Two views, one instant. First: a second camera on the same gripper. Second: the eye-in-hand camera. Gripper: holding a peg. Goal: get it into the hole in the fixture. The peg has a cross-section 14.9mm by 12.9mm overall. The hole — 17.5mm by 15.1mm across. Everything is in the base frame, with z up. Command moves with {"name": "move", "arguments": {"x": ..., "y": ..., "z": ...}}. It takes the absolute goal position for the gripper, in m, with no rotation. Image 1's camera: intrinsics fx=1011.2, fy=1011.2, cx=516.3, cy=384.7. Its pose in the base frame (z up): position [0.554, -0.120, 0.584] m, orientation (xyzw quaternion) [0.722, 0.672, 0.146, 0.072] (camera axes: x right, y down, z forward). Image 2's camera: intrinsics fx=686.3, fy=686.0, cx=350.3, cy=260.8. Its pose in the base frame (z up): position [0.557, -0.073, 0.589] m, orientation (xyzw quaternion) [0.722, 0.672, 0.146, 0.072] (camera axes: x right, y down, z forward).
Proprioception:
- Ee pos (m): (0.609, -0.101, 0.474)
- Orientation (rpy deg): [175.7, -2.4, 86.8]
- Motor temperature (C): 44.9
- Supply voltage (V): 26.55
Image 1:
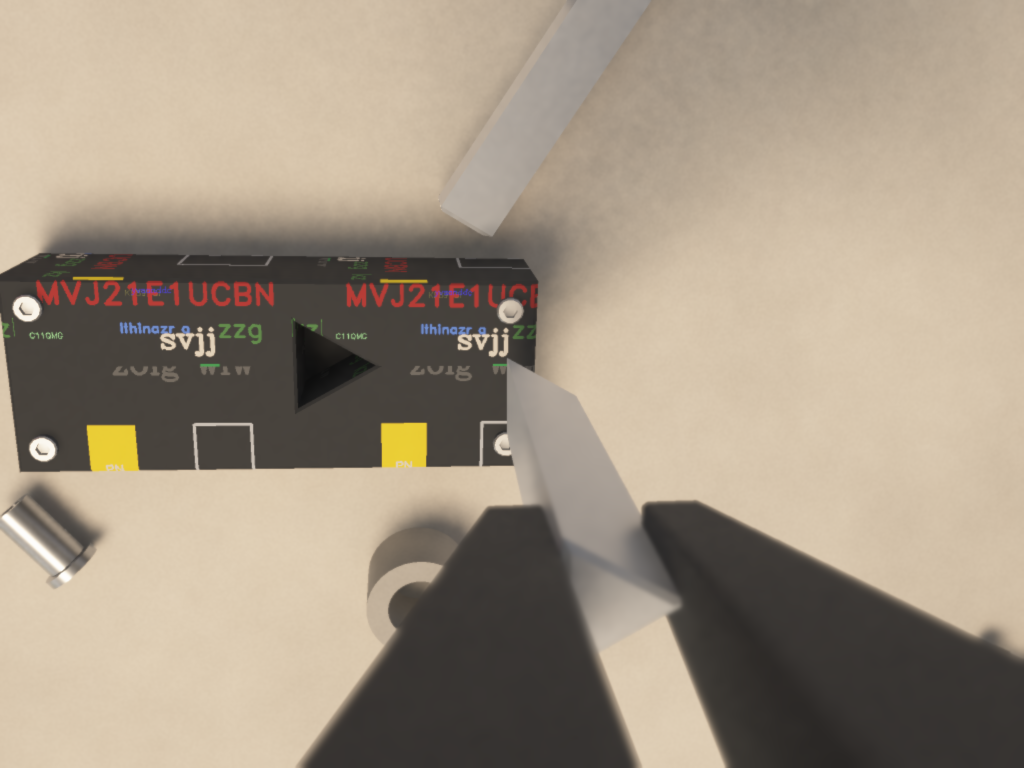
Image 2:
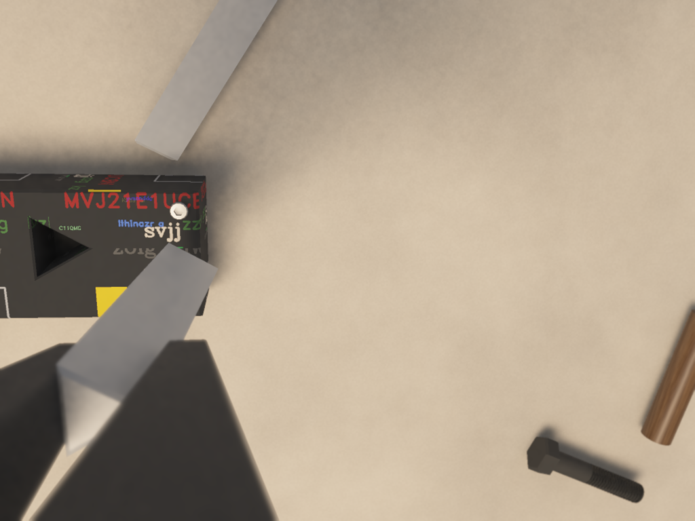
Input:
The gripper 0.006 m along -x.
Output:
{"name": "move", "arguments": {"x": 0.603, "y": -0.101, "z": 0.474}}
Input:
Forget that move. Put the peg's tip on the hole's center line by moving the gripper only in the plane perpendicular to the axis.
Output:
{"name": "move", "arguments": {"x": 0.603, "y": -0.139, "z": 0.474}}
